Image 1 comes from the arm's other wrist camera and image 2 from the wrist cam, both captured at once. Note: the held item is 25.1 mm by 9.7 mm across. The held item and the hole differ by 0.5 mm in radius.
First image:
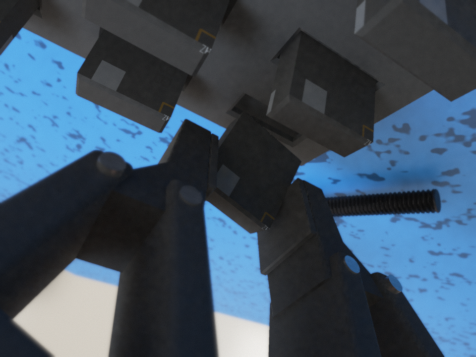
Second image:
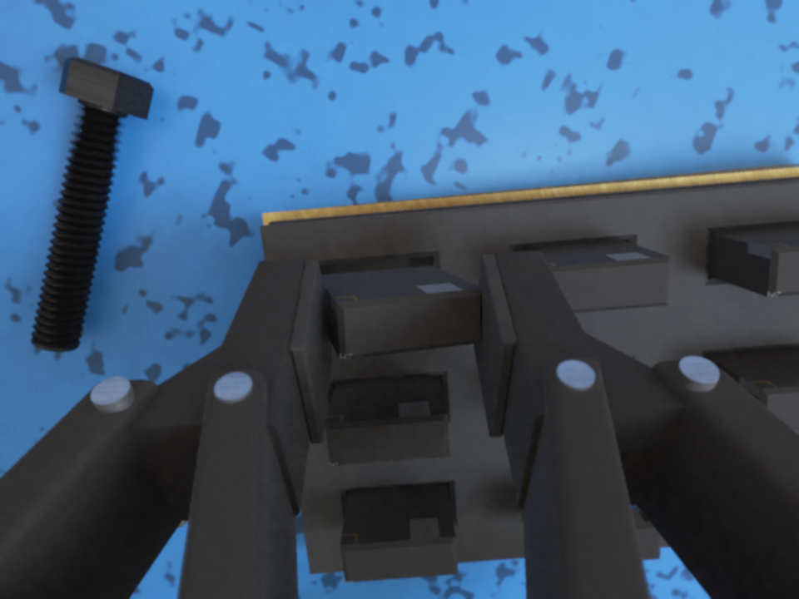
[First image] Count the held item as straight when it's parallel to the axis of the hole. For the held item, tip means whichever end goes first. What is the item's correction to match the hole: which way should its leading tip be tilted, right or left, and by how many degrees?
Left, 14 degrees
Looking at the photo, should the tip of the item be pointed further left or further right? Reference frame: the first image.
It should be pointed further left.
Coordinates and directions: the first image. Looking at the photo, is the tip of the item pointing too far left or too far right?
It's pointing too far right.
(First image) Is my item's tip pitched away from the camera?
Yes.
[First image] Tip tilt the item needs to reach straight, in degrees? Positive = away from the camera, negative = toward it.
-6°
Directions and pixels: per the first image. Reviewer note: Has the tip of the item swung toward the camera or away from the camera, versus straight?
The tip has swung 6° away from the camera.
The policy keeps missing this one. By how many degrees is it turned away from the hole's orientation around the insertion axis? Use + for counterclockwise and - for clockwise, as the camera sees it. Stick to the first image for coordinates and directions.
-3°
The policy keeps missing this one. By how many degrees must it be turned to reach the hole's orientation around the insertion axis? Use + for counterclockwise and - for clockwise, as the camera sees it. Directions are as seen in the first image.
3°
